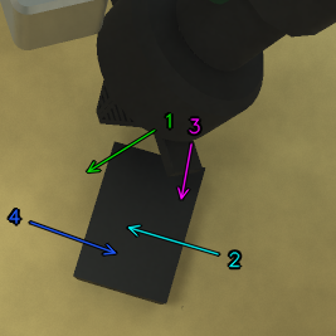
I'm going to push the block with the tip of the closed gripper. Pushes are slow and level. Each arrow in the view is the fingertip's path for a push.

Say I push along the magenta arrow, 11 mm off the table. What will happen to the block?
It slides, and turns clockwise by about 20° (seen from above).
